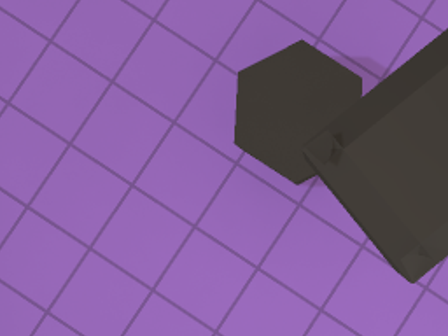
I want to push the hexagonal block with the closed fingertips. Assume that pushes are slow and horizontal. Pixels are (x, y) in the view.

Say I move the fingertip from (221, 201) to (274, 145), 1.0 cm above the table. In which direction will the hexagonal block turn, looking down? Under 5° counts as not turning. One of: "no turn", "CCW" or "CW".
no turn
